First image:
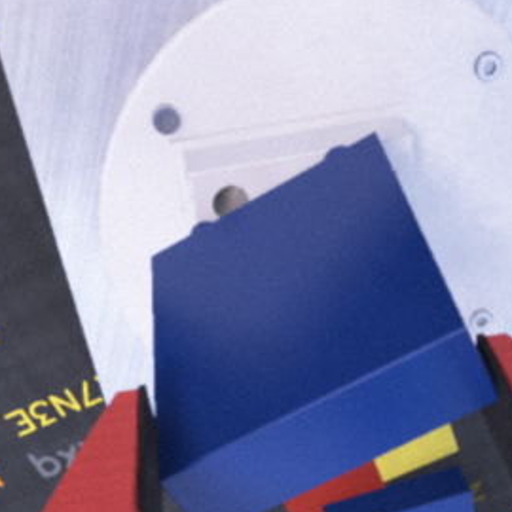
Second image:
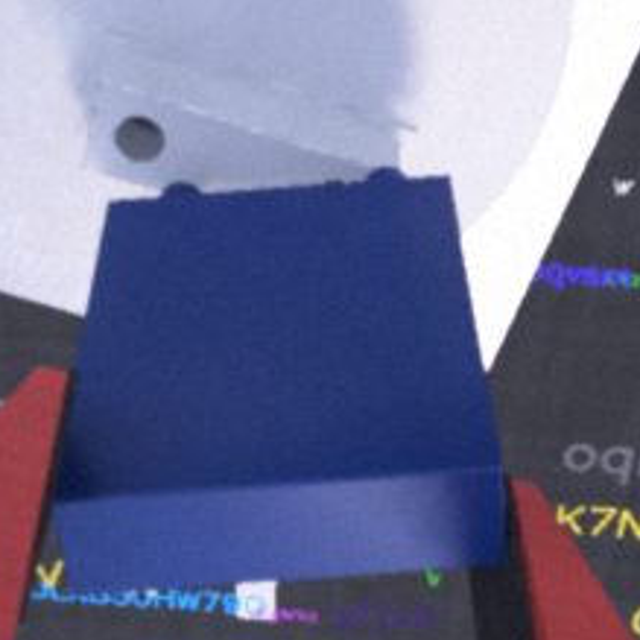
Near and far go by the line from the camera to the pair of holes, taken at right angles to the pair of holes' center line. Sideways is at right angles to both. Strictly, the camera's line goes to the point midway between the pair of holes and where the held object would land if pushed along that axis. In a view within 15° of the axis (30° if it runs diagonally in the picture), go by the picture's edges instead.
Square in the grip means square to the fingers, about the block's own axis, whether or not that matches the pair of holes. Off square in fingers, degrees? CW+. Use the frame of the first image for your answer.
-22°
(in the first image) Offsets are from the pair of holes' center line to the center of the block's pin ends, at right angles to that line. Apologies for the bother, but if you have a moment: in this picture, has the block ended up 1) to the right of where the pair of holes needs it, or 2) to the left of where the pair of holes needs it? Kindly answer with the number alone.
2
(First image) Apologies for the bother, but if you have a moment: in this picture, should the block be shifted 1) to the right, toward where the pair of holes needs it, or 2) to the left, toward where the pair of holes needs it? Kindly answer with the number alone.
1
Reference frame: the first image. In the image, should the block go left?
No
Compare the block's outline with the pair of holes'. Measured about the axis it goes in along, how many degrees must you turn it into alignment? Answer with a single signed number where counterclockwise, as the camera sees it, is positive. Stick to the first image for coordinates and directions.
-22 degrees
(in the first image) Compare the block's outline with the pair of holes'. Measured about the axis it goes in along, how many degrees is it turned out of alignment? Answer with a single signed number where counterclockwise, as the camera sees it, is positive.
+22 degrees
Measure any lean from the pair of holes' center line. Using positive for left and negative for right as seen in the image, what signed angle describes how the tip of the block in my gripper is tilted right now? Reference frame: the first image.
-5°
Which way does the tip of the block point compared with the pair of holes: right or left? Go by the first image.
Right
